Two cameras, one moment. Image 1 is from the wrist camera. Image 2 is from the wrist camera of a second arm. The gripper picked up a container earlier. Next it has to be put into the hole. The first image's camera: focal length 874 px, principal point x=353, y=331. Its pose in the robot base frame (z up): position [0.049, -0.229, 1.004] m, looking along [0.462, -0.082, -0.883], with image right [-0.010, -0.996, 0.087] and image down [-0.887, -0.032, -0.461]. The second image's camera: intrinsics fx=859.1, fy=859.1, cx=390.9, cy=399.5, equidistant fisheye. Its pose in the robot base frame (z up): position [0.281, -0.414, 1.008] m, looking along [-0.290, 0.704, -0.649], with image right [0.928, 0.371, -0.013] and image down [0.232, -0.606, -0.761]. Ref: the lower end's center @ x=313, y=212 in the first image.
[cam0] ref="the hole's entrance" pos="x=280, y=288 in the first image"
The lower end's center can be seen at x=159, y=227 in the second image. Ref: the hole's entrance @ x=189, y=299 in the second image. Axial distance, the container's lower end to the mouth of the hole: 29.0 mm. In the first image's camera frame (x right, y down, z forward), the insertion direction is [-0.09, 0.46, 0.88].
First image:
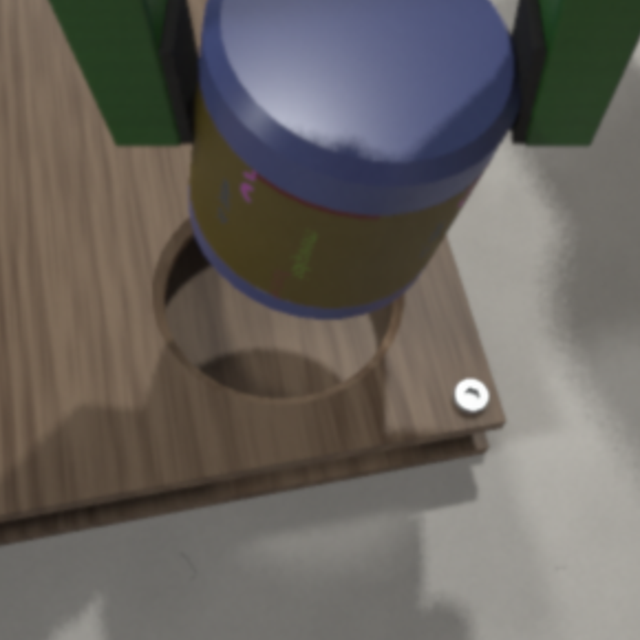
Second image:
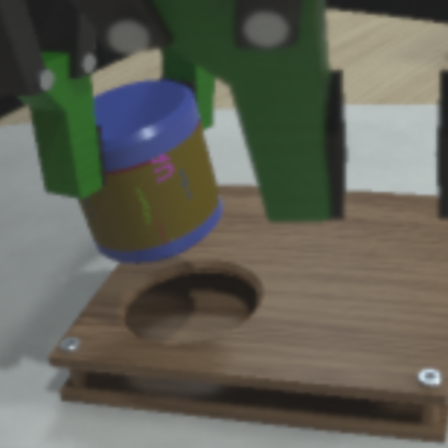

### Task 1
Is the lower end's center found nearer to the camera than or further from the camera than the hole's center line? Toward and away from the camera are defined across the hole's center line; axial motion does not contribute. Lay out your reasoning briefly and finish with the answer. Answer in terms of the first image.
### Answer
The first image: lower end at x=313, y=212, hole at x=280, y=288
The second image: lower end at x=159, y=227, hole at x=189, y=299
Let g be the gap along the axis, d the offset away from the first image's camera, and s the offset to the right in the first image
s ≈ 5.2 mm
In the first image it looks 12.5 mm out along the axis: 0.5 g + 0.86 d - 0.03 s = 12.5
In the second image it looks 23.1 mm out along the axis: 0.84 g - 0.34 d - 0.41 s = 23.1
Solving: g = 29.1 mm, d = -2.2 mm
Final answer: Nearer
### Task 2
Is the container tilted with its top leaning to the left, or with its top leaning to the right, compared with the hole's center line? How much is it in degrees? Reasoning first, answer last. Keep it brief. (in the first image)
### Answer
Lower end at x=313, y=212
30 mm back along its center line: x=353, y=92
If it were straight, that would be at x=324, y=80
The difference has a component of 28.9 px to the right
At about 7.59 px/mm, that's 28.9 / 7.59 = 3.8 mm
Its top leans asin(3.8 / 30) = 7° that way, so its lower end points to the left
Final answer: 7 deg right
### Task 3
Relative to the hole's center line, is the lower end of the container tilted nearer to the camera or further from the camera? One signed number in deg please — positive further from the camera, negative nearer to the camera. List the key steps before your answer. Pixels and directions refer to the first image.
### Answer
If it were straight, the container would be seen about 35° from end-on
It's seen about 33° from end-on
Its top leans 35 - 33 = 2° nearer to the camera, so its lower end points further from the camera
Final answer: 2
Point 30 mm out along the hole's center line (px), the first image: x=282, y=194
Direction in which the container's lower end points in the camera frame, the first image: [-0.21, 0.40, 0.89]
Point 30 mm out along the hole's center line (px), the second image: x=175, y=217
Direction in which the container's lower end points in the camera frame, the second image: [0.11, 0.69, 0.71]
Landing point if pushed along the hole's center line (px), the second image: x=174, y=306
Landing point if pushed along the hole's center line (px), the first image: x=306, y=300
